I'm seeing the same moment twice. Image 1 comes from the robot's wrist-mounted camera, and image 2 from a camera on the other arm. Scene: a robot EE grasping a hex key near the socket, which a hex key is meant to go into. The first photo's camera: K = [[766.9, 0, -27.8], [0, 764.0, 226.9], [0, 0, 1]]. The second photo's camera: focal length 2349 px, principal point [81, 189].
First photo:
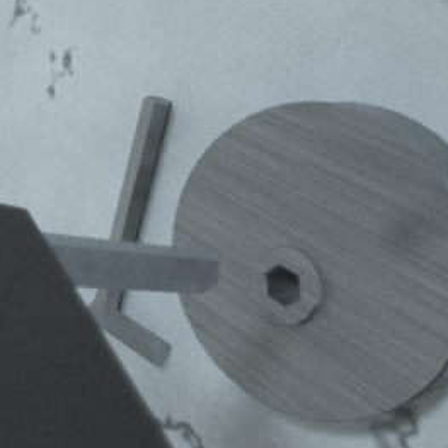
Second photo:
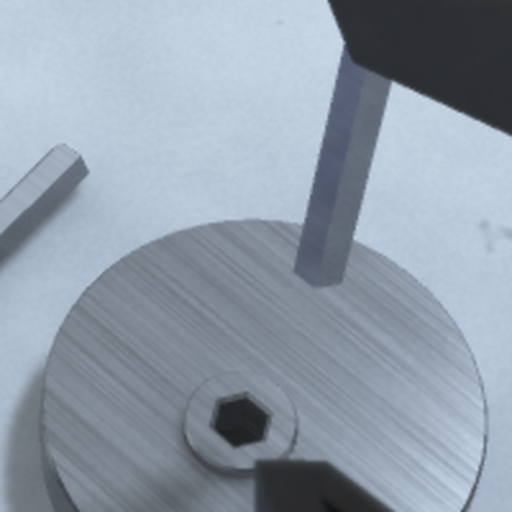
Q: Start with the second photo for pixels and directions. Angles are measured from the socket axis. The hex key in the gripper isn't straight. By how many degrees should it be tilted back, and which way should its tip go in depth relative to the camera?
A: 10°, tip away from the camera
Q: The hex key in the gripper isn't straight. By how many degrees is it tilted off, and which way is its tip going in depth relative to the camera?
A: 10°, tip toward the camera
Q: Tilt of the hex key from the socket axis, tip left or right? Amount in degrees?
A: Left, 2°
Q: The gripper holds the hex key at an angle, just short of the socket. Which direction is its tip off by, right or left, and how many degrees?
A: Left, 2 degrees
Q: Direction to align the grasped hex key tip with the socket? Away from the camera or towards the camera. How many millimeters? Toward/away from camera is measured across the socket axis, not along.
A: Towards, 6 mm
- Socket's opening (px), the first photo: [281, 287]
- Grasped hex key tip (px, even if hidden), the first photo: [204, 272]
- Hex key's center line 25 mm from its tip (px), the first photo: [89, 262]
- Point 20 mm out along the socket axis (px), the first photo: [211, 302]
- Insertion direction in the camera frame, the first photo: [0.81, -0.08, 0.58]
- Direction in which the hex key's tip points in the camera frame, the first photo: [0.80, 0.09, 0.59]
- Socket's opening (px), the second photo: [241, 419]
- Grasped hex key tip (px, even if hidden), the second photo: [319, 270]
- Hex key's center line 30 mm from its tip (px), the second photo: [361, 90]
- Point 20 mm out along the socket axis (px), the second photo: [252, 340]
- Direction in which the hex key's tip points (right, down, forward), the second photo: [-0.08, 0.68, 0.73]
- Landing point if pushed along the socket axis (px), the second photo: [297, 389]
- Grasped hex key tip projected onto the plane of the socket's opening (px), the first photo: [309, 252]
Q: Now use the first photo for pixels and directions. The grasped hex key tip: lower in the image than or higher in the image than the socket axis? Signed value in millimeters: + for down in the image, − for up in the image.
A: -5
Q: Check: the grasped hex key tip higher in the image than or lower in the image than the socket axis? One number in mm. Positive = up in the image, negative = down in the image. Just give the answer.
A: 5
